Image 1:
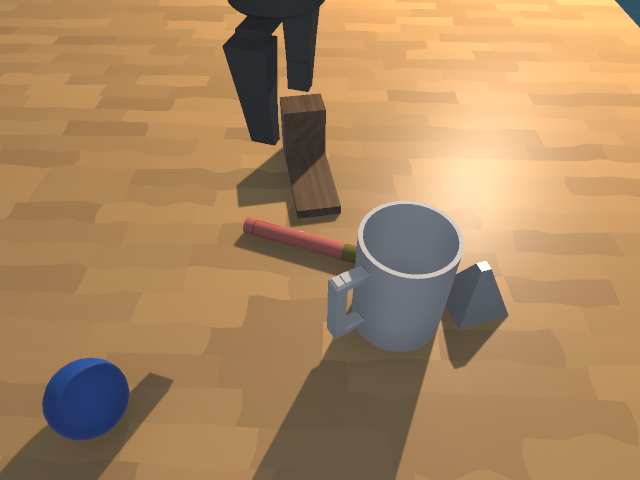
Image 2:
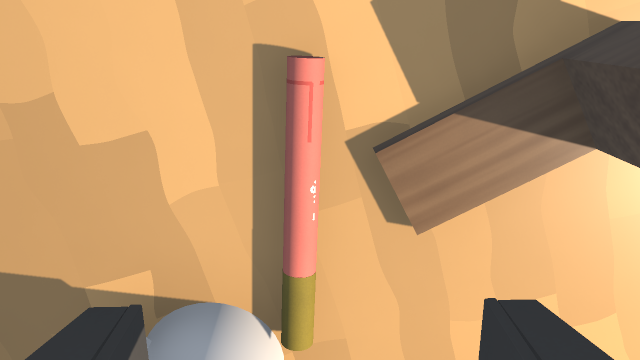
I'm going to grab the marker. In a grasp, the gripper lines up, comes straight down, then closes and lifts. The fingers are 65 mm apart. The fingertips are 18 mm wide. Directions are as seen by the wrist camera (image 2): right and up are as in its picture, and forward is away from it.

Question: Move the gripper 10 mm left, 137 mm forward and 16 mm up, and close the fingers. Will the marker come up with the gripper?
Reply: Yes.
